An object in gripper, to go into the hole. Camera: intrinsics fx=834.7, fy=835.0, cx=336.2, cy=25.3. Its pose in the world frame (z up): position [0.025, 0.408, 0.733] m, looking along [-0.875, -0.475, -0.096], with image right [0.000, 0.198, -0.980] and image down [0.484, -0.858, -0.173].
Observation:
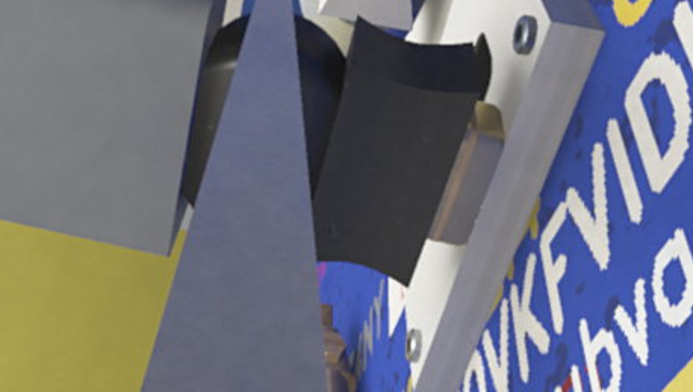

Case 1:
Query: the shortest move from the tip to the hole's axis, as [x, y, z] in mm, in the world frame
[-20.3, -0.6, 0.0]
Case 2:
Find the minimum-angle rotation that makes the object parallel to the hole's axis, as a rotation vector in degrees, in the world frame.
[1, 5, 0]
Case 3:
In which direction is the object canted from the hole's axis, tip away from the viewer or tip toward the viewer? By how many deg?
3 degrees toward
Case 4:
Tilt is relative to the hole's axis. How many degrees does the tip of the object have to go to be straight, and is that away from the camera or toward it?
3°, away from the camera
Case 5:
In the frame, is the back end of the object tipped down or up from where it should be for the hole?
up
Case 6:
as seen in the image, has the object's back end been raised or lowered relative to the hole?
it's been raised.
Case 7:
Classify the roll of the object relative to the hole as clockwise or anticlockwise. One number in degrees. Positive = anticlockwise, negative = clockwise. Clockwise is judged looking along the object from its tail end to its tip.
0
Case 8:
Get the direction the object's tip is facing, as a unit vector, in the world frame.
[0.08, -0.02, -1.00]
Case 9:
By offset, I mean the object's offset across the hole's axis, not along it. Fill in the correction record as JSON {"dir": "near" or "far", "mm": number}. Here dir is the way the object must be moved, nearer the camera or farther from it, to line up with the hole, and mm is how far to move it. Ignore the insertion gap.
{"dir": "far", "mm": 17.0}
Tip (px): (481, 177)
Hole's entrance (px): (467, 107)
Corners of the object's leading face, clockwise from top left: (499, 104), (506, 143), (464, 249), (460, 206)
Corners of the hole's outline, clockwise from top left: (481, 27), (494, 69), (453, 188), (444, 140)
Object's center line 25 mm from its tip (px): (326, 141)
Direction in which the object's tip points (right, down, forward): [0.97, 0.23, 0.03]
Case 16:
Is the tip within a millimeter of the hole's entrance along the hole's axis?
Yes
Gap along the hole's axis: 0.7 mm
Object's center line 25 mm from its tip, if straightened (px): (325, 152)
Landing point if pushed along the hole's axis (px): (486, 178)
